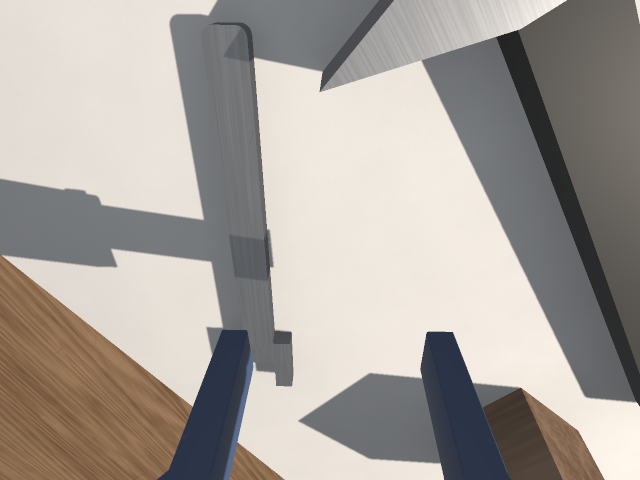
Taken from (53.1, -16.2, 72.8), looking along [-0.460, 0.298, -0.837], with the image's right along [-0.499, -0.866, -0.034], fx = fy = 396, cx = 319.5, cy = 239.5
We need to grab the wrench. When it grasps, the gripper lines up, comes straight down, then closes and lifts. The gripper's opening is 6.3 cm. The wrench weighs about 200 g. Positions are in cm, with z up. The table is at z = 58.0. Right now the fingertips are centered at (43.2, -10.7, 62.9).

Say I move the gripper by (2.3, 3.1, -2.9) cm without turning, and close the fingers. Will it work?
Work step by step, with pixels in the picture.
Open fingertips: (173, 287) and (321, 287)
Their height above the table: 2.0 cm
Way in: clear.
Between the pads: nothing. They close 1.1 cm short of it.
Answer: No

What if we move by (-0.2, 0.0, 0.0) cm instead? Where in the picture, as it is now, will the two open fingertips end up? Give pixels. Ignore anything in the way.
(253, 352) and (424, 354)

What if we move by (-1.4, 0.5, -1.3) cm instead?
(266, 349) and (419, 350)

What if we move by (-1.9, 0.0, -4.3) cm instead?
(289, 303) and (421, 304)

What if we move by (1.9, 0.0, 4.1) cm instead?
(178, 427) and (423, 431)

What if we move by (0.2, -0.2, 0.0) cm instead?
(252, 344) and (426, 346)
